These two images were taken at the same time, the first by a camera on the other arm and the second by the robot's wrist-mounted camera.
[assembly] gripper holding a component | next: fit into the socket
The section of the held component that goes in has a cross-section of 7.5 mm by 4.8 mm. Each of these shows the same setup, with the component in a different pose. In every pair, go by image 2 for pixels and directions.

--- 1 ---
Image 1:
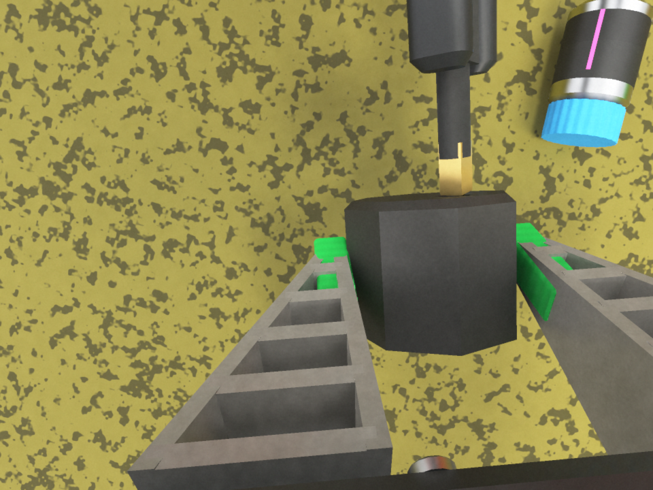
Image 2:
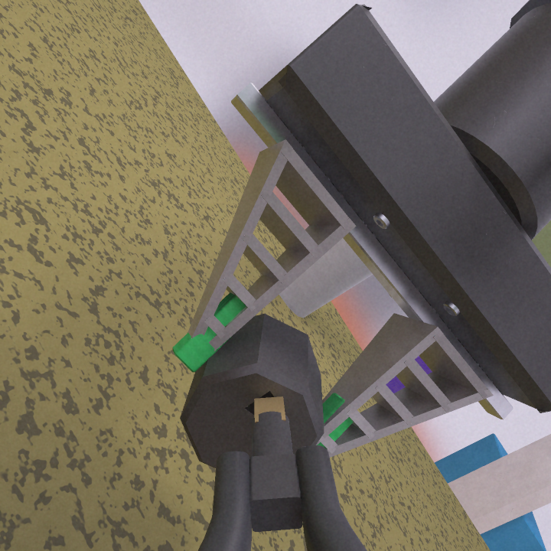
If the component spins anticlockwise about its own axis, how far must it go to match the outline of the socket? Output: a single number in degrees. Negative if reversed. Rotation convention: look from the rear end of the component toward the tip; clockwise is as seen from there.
37

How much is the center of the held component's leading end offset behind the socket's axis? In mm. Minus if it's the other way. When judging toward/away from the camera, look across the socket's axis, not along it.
-1.3

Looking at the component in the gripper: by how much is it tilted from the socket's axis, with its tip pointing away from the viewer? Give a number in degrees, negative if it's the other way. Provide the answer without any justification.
2

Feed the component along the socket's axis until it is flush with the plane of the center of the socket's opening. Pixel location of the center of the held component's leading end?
[269, 403]

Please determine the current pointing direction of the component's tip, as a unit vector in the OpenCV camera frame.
[-0.05, -0.34, 0.94]

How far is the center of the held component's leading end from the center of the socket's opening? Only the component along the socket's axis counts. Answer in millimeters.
0.6 mm

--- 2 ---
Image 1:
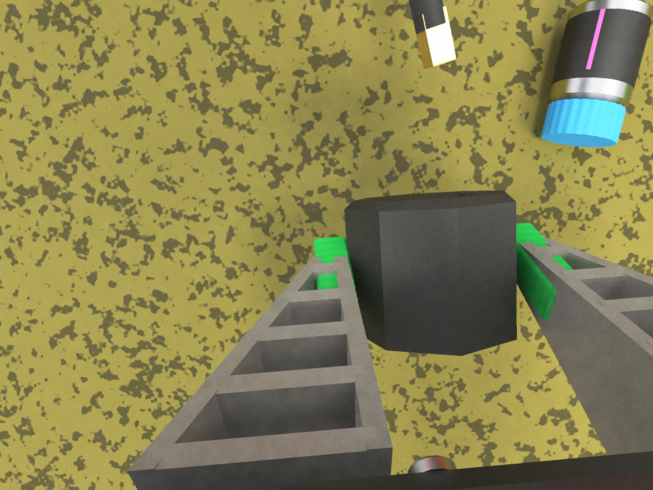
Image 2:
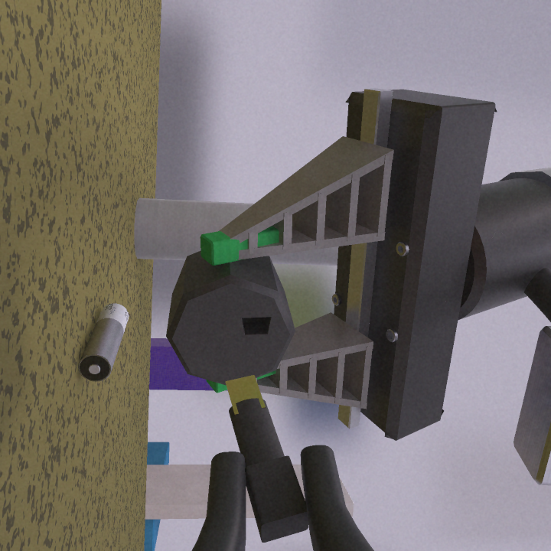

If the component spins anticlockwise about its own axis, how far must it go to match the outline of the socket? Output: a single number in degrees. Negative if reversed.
-4

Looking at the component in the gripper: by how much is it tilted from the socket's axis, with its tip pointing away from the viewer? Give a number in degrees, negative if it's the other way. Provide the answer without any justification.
-16

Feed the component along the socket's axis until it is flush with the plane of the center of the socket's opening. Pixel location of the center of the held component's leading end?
[235, 327]

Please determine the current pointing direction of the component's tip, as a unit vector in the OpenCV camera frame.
[-0.29, -0.61, 0.74]

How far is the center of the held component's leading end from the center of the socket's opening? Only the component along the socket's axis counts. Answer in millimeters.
28.4 mm

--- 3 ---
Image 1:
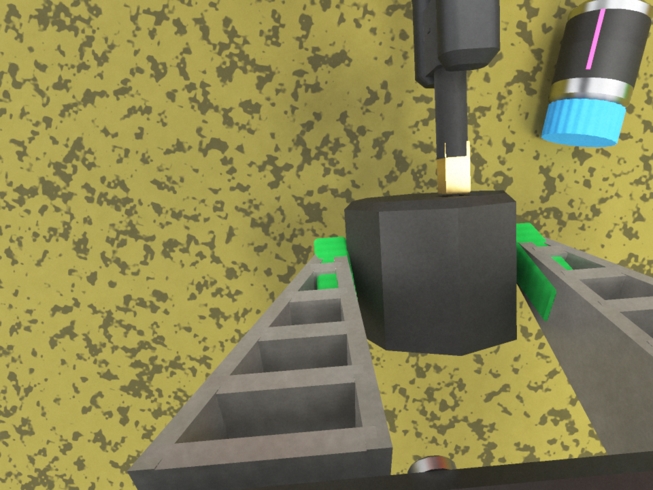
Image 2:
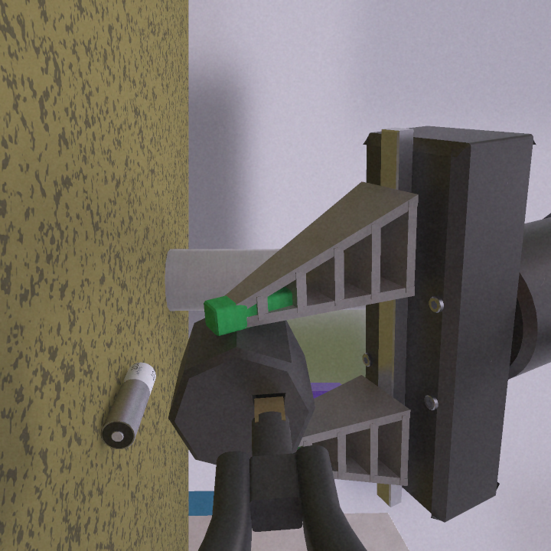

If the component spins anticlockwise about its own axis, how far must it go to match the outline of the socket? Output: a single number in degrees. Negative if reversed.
0

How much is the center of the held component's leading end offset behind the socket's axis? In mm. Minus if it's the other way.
0.0

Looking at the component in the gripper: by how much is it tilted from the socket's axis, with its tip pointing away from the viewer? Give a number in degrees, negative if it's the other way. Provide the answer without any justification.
0

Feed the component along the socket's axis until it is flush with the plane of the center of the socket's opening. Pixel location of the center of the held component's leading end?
[269, 403]

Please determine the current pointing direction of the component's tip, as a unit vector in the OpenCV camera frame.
[-0.05, -0.34, 0.94]

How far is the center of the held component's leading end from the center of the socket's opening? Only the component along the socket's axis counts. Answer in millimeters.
0.5 mm

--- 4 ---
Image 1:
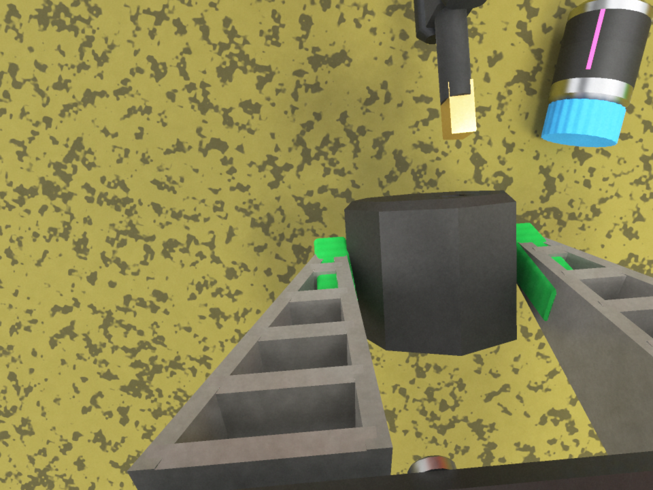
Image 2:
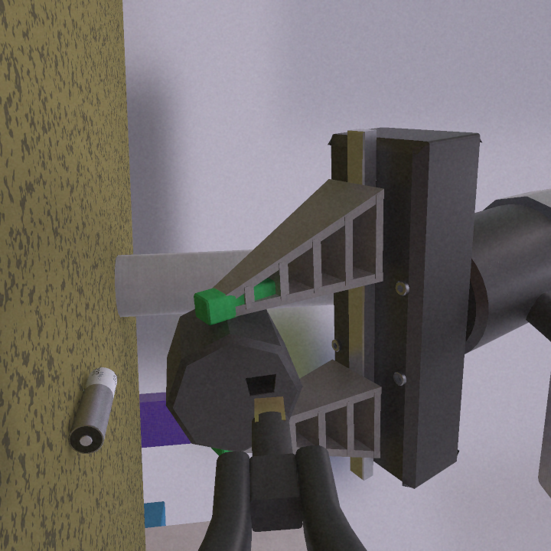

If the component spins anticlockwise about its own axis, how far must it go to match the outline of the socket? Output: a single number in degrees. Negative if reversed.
0

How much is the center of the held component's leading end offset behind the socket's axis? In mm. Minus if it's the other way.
-1.3

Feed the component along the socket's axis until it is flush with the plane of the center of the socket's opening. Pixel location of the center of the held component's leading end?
[262, 381]

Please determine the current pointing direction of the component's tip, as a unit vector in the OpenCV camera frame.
[-0.05, -0.34, 0.94]

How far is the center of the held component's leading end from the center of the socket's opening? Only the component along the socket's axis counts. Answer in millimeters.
12.3 mm
